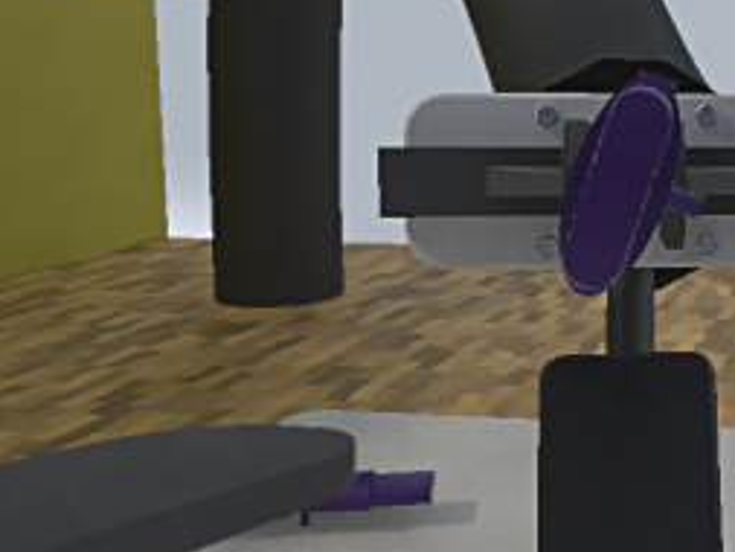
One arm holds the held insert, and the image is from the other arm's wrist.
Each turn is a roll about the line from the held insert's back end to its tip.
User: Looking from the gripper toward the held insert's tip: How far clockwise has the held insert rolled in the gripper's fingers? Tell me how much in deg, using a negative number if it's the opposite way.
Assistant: -19.2
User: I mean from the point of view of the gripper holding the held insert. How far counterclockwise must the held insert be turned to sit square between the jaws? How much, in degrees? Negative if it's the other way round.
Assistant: -19.2
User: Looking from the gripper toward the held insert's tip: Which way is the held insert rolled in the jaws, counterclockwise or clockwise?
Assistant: Counterclockwise
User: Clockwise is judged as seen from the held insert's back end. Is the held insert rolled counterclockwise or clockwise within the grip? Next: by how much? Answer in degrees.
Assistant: Counterclockwise, 19.2°
